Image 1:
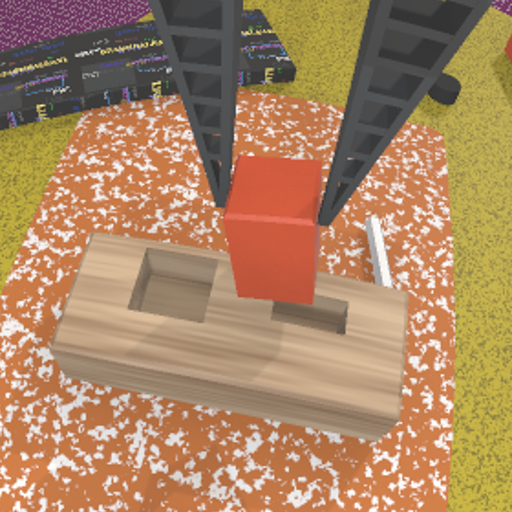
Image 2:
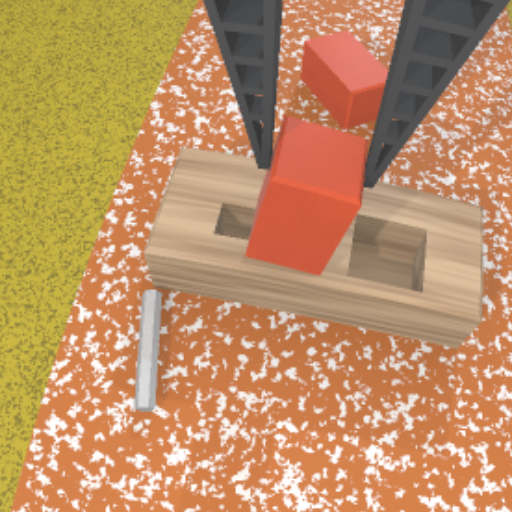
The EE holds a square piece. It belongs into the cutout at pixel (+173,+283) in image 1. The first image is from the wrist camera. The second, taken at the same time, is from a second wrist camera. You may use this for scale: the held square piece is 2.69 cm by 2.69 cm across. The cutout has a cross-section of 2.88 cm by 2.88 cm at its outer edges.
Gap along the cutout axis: 8.9 mm
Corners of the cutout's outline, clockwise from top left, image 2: (356, 213), (427, 229), (422, 292), (347, 276)
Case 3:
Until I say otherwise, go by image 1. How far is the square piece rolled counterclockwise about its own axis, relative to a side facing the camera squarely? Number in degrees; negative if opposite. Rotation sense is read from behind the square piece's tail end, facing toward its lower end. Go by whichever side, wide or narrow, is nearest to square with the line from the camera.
-10
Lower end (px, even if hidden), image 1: (280, 271)
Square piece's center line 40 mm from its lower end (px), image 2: (317, 168)
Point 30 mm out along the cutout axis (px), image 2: (408, 205)
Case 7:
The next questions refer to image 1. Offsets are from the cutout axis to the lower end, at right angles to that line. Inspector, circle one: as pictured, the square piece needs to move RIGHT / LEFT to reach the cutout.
Left
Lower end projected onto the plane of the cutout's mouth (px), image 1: (277, 284)
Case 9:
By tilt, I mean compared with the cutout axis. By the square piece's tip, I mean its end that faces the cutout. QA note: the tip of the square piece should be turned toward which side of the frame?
Left
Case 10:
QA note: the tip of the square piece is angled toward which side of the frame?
Right
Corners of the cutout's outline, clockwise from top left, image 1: (146, 247), (218, 259), (203, 323), (126, 309)
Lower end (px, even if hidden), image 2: (288, 236)
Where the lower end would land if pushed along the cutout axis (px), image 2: (286, 249)
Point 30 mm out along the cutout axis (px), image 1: (169, 235)
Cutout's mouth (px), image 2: (388, 251)
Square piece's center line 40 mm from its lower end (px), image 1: (274, 198)
